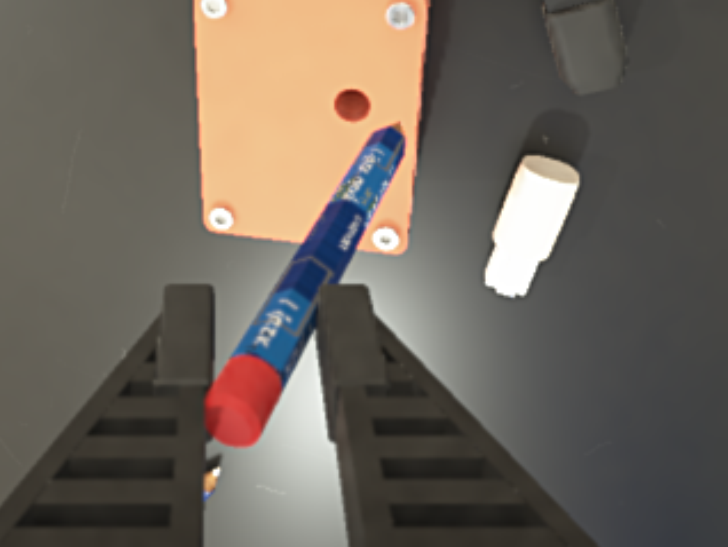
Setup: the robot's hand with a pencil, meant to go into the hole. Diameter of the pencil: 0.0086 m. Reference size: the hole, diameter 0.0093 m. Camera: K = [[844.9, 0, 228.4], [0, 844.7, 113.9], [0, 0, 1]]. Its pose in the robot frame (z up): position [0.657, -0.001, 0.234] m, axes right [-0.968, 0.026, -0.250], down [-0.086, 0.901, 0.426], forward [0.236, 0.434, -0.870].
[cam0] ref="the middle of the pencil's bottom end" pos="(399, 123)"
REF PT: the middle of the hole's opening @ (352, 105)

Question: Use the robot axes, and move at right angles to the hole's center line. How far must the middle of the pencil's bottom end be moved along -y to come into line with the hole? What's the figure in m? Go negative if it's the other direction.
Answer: -0.0063

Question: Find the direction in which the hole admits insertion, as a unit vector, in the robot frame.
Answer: [0.00, 0.00, -1.00]

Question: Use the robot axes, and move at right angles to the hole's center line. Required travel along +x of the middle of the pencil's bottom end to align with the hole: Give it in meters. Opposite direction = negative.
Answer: 0.0130

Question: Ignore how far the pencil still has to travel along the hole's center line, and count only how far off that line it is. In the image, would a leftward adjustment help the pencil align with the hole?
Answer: Yes

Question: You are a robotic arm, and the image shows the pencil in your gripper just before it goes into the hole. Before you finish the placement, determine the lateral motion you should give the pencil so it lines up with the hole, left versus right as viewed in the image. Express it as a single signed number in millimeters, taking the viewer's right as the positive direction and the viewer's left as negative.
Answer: -11.8 mm

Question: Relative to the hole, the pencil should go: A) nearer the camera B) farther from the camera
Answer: B

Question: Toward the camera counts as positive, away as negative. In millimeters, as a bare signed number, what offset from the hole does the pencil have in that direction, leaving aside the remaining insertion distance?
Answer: 8.2

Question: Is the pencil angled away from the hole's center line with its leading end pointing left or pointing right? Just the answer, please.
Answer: Right

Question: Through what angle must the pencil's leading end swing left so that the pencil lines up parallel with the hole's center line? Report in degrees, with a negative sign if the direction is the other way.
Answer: 9

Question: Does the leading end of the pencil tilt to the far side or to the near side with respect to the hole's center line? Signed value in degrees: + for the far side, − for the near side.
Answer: 0

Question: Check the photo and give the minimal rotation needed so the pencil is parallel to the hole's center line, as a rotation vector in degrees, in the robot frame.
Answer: [-1, -9, 0]
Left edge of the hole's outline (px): (334, 101)
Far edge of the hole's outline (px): (348, 121)
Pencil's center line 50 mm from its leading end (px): (335, 236)
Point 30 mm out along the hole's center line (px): (335, 161)
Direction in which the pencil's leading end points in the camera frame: [0.39, -0.39, 0.83]
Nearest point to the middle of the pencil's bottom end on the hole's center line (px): (341, 142)
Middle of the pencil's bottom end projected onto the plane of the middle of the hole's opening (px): (406, 86)
